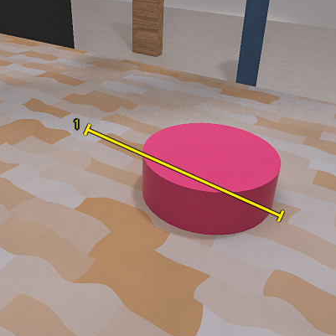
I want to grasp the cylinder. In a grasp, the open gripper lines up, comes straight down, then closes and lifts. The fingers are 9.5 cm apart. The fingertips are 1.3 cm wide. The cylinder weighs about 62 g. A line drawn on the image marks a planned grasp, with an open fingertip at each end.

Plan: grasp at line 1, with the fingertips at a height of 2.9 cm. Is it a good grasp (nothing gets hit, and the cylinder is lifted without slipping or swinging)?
No.
